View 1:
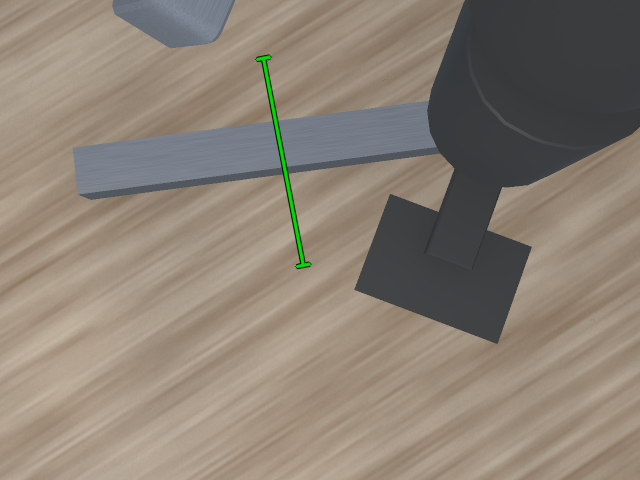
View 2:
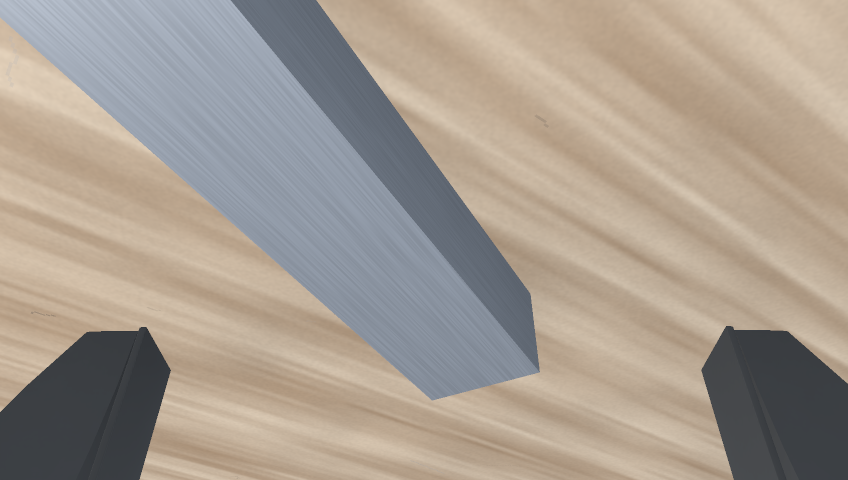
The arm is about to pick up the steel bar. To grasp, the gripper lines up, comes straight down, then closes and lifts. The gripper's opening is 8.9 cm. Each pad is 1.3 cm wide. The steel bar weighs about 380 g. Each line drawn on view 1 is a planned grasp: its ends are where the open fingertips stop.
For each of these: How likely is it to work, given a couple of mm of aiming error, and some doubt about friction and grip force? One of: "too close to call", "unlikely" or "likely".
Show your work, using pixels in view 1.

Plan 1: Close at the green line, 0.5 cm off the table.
Open fingertips: (263, 58) and (303, 265)
Way in: clear.
The fingers overlap it by 1.0 cm from their tips.
Width at the pads: 1.9 cm
Once gripped, the pads press on it head-on.
Weight: about 380 g
Center of mass: (279, 148), 0.1 cm horizontally from the middle of where it's gripped
The pads can hold that.
Answer: likely
